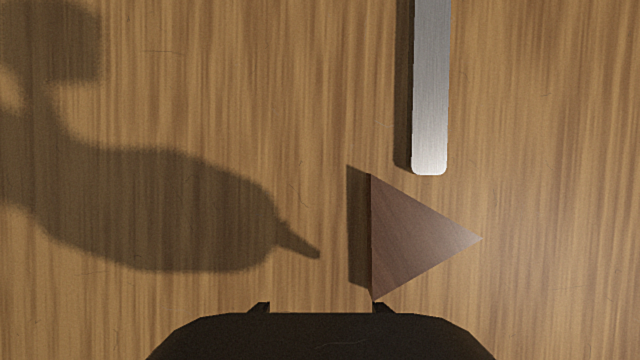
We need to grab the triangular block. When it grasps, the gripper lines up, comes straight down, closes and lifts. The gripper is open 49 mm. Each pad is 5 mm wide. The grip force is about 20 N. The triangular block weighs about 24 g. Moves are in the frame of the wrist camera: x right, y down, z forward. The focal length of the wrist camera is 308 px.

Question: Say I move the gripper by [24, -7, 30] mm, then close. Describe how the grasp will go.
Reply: A finger hits the triangular block on the way in.
